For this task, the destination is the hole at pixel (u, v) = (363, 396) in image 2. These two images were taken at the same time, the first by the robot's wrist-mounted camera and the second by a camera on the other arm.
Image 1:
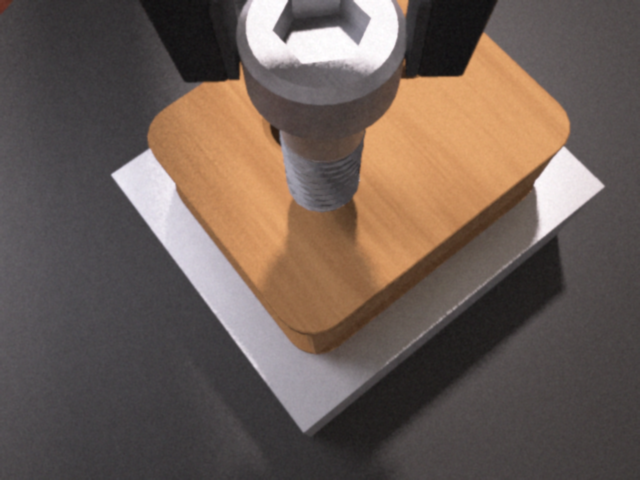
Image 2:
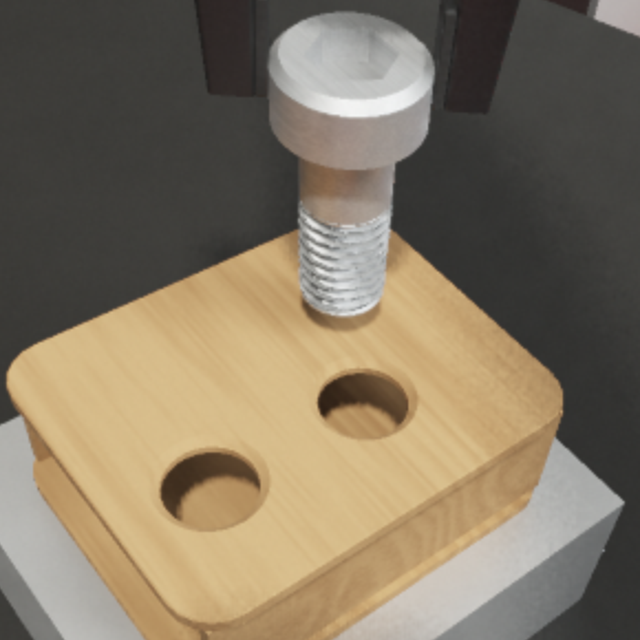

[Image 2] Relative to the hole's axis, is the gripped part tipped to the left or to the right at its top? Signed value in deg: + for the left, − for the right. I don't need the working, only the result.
+1.0
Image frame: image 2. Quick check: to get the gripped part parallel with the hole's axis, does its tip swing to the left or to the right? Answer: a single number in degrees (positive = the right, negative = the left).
-1.0
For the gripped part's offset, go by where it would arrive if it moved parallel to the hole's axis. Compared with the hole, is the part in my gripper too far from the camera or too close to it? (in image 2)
It's too far from the camera.
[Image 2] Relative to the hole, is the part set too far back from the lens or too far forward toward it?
Too far back from the lens, 23.7 mm.
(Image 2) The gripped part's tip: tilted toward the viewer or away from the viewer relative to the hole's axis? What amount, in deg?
away, 2.6 degrees
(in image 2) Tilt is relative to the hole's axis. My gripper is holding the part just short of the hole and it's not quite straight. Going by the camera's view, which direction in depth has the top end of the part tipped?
Toward the camera
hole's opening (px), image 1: (303, 119)
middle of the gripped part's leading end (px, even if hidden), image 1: (322, 180)
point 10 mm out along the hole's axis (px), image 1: (301, 102)
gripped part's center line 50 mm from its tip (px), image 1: (322, 65)
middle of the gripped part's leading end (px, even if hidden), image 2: (341, 287)
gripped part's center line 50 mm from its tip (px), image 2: (349, 107)
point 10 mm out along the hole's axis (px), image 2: (366, 367)
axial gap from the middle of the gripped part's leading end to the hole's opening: 10.3 mm
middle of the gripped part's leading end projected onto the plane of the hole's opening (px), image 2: (339, 318)
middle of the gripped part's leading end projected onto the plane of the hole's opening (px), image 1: (323, 194)
